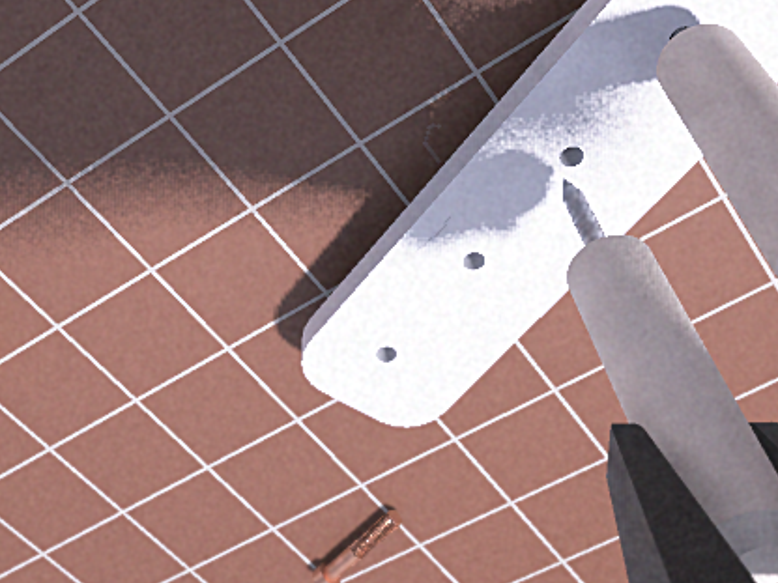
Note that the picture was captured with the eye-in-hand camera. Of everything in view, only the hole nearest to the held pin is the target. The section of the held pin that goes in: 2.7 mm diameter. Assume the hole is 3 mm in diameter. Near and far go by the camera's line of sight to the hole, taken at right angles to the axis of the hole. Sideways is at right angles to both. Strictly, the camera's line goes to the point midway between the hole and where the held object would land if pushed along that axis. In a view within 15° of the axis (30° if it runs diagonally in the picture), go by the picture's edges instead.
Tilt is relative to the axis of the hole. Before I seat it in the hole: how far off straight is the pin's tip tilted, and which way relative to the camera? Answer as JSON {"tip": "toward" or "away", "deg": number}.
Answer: {"tip": "toward", "deg": 4}

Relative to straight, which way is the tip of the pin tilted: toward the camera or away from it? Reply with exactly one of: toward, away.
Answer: toward

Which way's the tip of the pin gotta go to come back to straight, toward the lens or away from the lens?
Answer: Away

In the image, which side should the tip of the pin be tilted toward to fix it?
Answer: Right

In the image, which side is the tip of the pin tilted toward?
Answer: Left

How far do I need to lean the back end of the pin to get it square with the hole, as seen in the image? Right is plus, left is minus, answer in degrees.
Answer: -3°

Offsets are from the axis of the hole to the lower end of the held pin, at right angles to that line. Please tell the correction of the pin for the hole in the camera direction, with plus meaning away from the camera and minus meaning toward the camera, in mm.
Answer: -1.0 mm

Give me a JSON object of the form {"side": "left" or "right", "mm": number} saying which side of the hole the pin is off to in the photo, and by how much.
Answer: {"side": "left", "mm": 1.9}
